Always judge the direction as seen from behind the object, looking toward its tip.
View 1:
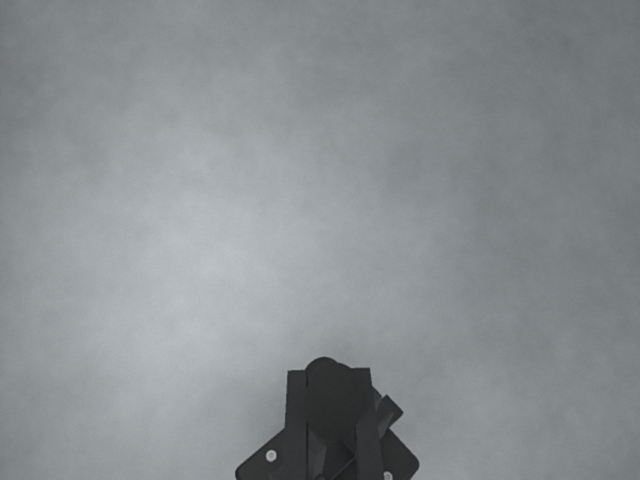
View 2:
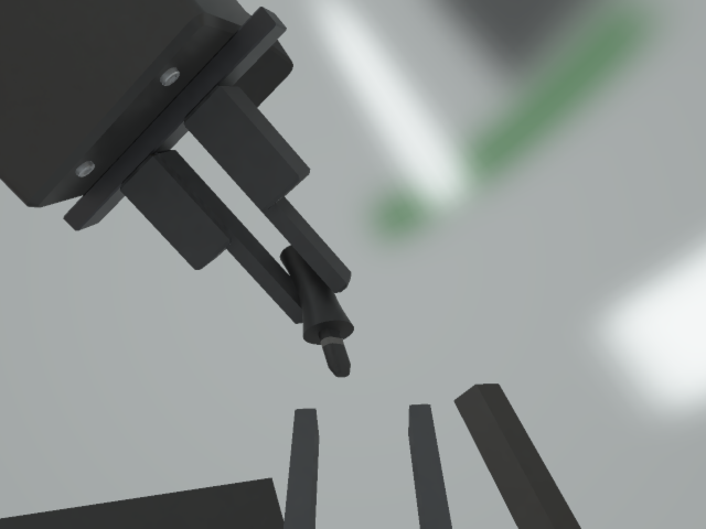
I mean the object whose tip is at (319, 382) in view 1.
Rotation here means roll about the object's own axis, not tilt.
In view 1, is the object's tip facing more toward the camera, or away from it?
away
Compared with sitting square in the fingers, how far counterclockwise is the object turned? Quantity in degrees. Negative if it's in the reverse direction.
-10
